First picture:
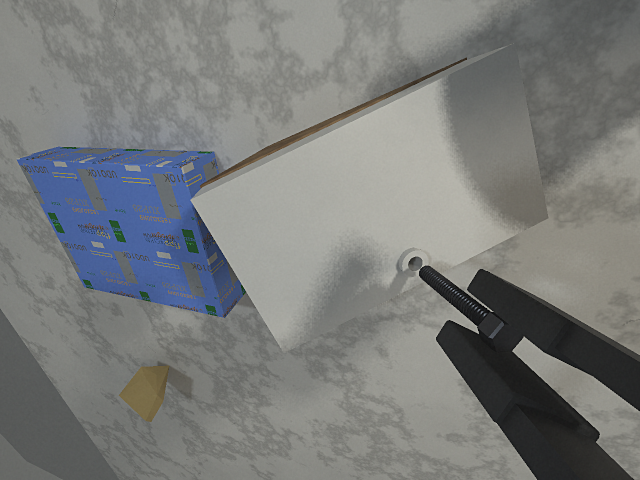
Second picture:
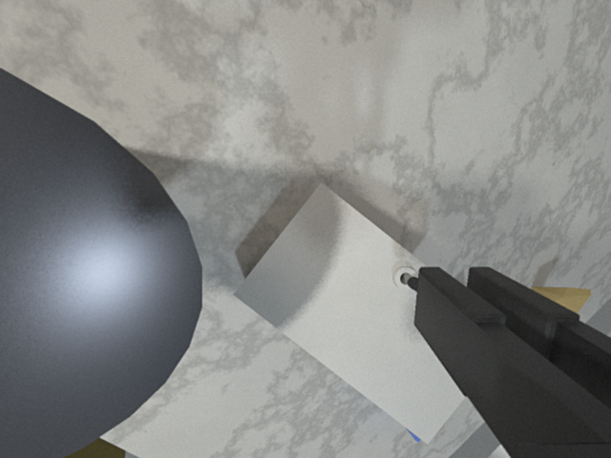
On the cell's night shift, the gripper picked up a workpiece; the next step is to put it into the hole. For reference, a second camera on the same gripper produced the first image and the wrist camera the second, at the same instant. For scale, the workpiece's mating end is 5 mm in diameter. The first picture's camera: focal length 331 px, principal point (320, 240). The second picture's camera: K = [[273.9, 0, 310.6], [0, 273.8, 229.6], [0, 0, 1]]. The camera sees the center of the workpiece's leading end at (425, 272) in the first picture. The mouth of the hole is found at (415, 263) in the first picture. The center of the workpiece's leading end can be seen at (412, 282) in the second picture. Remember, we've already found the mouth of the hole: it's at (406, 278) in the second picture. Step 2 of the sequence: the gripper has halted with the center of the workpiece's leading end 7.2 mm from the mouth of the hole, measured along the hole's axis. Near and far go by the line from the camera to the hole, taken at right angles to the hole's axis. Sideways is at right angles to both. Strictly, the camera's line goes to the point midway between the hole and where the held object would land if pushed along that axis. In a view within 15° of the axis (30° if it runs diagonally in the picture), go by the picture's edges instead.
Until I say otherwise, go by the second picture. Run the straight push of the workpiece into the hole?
Yes. It's lined up and straight, so guide it straight in.
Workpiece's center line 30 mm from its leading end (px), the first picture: (487, 321)
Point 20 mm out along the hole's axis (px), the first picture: (447, 289)
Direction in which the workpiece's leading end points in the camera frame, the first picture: [-0.19, -0.30, 0.94]
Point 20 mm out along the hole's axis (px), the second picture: (427, 290)
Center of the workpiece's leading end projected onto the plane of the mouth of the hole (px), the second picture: (406, 278)
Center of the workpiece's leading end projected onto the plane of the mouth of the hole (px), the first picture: (415, 264)
